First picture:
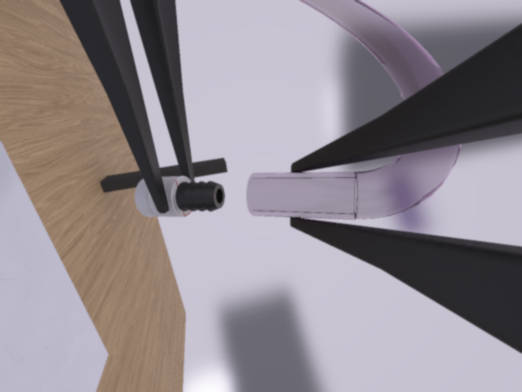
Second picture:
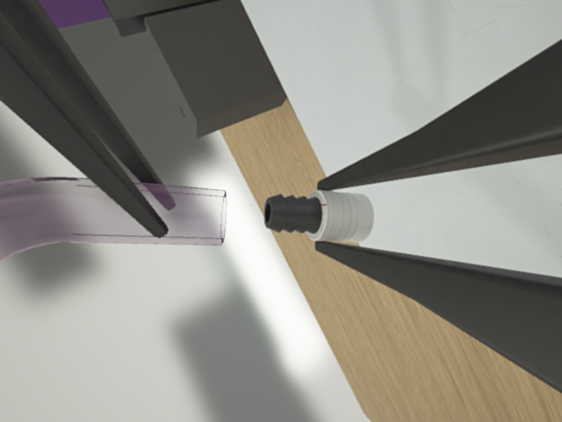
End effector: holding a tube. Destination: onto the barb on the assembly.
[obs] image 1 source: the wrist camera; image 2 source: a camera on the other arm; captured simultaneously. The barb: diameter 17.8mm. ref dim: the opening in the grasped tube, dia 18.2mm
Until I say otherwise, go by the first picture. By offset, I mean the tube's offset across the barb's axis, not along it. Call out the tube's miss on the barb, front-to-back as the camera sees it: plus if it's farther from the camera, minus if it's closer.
+3.0 mm

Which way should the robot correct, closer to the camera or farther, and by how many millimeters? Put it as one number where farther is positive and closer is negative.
-3.0 mm

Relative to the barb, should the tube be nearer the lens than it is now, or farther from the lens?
Nearer
